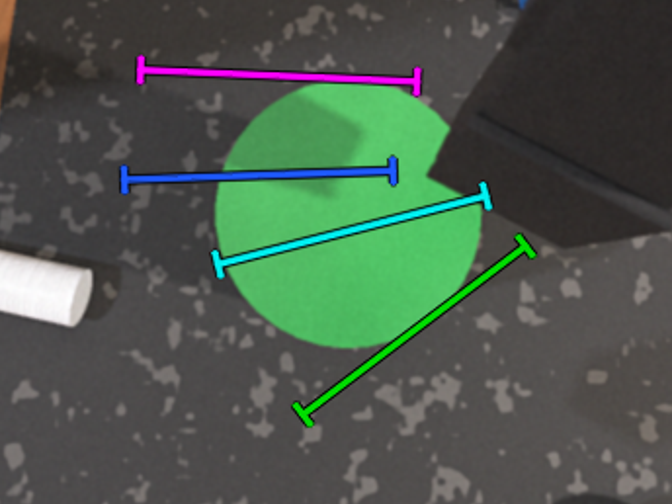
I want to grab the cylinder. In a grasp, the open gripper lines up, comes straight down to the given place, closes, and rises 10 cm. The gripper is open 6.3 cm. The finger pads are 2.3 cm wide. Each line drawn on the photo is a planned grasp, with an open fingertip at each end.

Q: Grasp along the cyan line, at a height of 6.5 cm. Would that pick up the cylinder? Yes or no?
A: Yes
